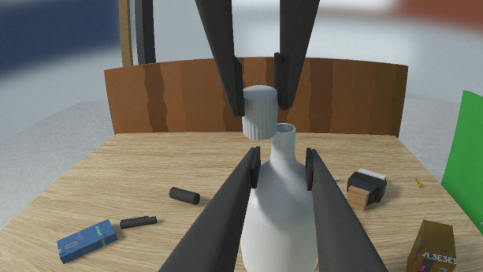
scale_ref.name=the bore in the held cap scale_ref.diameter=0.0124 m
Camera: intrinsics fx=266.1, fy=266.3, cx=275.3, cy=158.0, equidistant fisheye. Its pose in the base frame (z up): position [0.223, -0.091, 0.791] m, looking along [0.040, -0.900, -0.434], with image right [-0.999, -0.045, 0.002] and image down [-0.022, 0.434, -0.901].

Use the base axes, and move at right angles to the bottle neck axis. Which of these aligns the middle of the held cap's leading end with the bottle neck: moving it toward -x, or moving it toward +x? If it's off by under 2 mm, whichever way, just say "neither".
-x

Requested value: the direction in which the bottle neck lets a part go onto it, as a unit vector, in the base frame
[0.01, -0.12, -0.99]

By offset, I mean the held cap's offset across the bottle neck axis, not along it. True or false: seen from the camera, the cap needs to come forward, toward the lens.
False

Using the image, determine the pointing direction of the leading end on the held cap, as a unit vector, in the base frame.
[0.01, -0.23, -0.97]

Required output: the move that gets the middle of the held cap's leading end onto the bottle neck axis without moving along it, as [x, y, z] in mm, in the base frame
[-10.8, -5.3, 0.5]

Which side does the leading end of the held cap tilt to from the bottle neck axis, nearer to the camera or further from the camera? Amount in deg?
Further, 7 degrees

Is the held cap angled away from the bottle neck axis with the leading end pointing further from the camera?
Yes

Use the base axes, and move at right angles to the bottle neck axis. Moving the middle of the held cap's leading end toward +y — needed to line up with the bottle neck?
No

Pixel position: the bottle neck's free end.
[283, 128]

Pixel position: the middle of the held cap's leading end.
[260, 130]

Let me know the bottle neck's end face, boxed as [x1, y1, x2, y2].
[271, 122, 295, 133]

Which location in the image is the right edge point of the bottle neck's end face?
[295, 128]

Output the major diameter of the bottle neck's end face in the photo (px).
25 px

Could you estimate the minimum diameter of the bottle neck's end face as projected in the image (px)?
11 px

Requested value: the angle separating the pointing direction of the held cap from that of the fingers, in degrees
0 degrees

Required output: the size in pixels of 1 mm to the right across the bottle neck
2.1

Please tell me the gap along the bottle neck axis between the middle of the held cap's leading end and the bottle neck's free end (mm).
1.0 mm

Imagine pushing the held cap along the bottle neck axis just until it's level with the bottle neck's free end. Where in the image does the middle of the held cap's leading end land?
[260, 132]

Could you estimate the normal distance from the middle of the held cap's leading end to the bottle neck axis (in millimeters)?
12.0 mm
